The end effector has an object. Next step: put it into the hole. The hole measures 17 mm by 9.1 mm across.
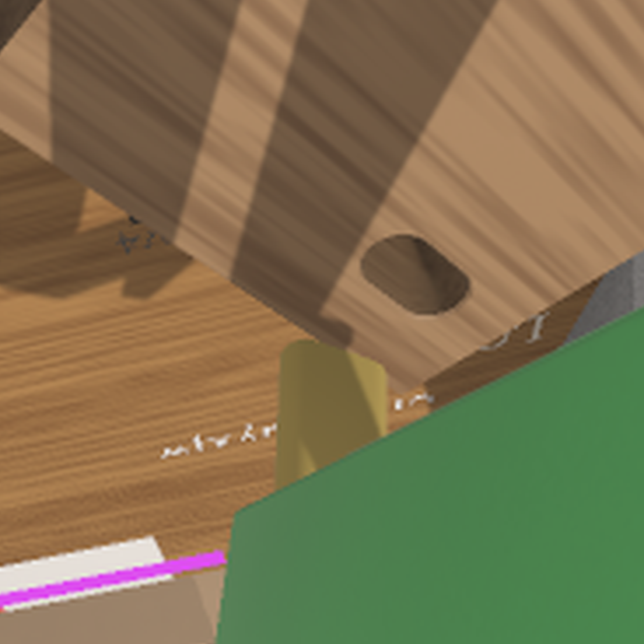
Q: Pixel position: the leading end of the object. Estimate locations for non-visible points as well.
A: (333, 363)
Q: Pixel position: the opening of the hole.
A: (415, 279)
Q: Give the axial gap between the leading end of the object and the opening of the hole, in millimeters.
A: 6.8 mm
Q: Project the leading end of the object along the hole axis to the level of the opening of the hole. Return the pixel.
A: (329, 321)
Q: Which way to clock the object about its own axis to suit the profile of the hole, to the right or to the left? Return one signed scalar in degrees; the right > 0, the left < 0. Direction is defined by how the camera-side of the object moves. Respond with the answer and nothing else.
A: +21
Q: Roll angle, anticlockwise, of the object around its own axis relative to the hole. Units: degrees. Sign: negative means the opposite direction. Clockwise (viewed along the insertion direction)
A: +21
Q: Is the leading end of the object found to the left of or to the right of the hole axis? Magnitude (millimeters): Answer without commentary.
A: Left, 11.7 mm
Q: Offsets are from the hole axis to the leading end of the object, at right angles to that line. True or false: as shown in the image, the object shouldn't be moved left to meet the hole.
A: True
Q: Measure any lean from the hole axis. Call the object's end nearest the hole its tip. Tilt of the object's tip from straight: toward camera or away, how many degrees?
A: Away, 5°
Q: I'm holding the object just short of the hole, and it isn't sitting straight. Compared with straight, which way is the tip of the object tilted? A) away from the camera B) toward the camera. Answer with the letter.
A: A
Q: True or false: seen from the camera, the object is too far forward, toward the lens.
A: False
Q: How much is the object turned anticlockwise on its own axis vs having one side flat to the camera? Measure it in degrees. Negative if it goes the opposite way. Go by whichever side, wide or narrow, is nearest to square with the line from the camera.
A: -27
